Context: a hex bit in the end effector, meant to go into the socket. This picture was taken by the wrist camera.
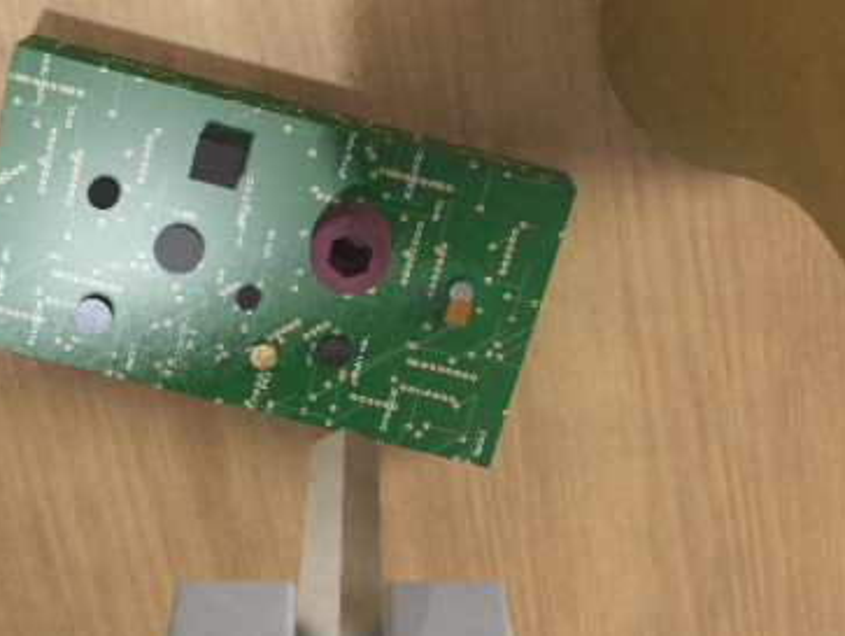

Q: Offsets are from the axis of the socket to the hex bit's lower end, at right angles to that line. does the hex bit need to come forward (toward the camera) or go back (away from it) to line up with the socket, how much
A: back, 7 mm
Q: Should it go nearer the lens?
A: No
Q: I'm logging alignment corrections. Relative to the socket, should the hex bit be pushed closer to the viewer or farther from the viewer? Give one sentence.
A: It should be pushed farther from the viewer.
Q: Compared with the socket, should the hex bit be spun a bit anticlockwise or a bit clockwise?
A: clockwise
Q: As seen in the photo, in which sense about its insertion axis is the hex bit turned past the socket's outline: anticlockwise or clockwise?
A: anticlockwise
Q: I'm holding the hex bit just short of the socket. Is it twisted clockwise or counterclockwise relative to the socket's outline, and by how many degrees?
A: Counterclockwise, 15 degrees.
